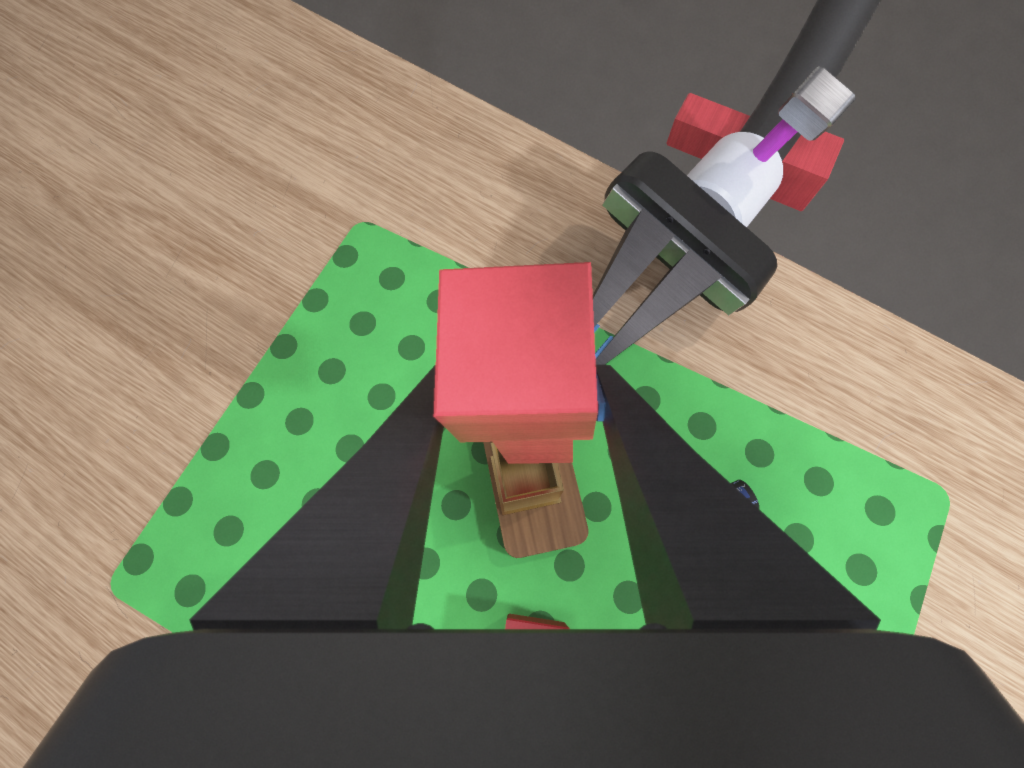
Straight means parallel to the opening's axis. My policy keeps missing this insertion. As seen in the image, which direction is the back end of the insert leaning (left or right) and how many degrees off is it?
Left, 5 degrees

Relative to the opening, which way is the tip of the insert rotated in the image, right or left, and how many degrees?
Right, 5 degrees

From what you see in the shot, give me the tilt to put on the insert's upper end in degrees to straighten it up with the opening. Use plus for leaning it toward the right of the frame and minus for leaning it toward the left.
5°

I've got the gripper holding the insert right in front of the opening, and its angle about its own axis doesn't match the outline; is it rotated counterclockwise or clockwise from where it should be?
It's rotated 12° clockwise from where it should be.

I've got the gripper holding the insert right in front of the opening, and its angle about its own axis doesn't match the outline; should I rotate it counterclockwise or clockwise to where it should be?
Rotate it 12° counterclockwise.

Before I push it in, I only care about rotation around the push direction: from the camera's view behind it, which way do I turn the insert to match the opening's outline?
Counterclockwise

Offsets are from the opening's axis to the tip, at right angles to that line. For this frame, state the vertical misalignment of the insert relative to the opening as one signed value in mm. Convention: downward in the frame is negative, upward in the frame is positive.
+4 mm

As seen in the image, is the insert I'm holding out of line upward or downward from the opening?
upward

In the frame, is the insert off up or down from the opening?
up

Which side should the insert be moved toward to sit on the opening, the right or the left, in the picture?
left

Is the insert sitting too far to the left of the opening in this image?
No

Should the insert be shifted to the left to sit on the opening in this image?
Yes
